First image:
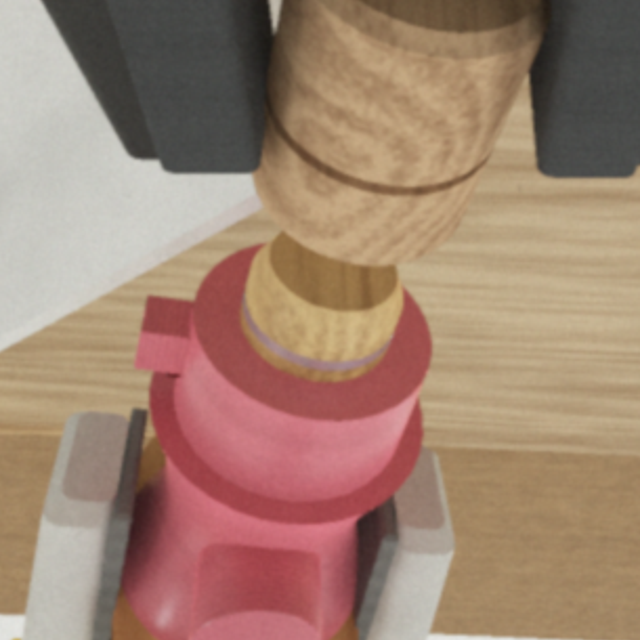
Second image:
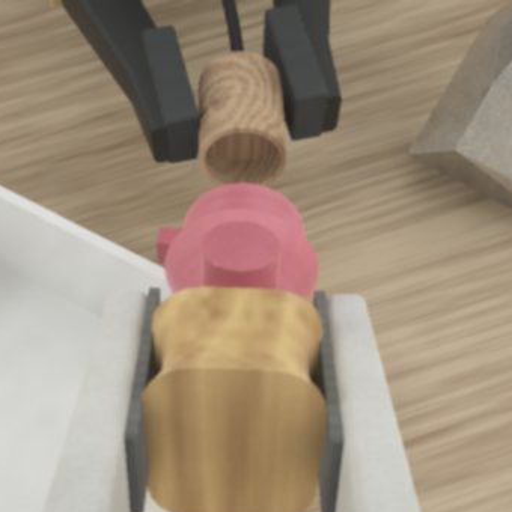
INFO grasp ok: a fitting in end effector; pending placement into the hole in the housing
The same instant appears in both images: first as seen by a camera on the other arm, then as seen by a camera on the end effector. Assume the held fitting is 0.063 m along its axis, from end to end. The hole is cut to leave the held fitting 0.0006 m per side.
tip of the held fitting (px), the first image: (334, 263)
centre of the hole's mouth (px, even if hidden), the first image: (361, 173)
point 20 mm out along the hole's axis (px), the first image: (321, 301)
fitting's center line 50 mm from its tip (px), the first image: (236, 570)
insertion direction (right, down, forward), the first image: [0.23, -0.67, -0.71]
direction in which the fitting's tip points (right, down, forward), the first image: [0.27, -0.81, -0.52]
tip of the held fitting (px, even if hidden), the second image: (244, 211)
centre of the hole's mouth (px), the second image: (242, 160)
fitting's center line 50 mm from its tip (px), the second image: (235, 392)
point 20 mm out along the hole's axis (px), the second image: (244, 234)
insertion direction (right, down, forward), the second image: [-0.02, -0.86, 0.52]
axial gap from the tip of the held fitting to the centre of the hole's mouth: 13.7 mm
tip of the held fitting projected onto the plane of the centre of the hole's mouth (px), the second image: (243, 161)
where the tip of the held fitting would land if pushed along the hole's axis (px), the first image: (363, 172)
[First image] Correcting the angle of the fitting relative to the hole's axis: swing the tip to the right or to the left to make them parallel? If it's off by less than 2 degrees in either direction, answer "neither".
neither
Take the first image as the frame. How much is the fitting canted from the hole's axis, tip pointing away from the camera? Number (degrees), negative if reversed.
14
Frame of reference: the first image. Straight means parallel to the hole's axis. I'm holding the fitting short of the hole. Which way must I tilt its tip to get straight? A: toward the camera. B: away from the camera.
A
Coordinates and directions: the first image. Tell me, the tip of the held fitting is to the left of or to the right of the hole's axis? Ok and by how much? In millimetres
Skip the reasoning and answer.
right, 0.1 mm
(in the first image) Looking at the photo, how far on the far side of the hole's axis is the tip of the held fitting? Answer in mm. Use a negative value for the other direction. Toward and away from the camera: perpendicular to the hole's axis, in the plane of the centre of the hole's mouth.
0.2
